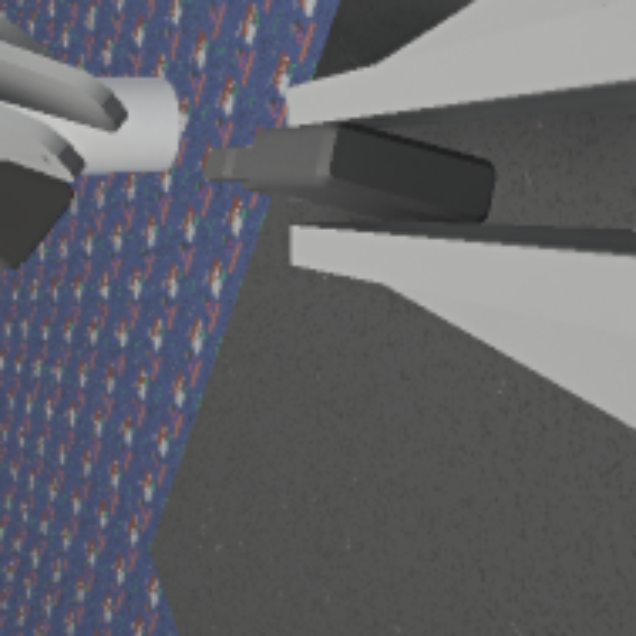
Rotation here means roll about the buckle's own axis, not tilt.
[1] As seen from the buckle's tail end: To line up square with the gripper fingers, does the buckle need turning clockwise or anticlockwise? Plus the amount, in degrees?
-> 15 deg anticlockwise

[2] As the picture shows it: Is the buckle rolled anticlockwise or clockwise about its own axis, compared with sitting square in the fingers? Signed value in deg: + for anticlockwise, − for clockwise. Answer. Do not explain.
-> -15
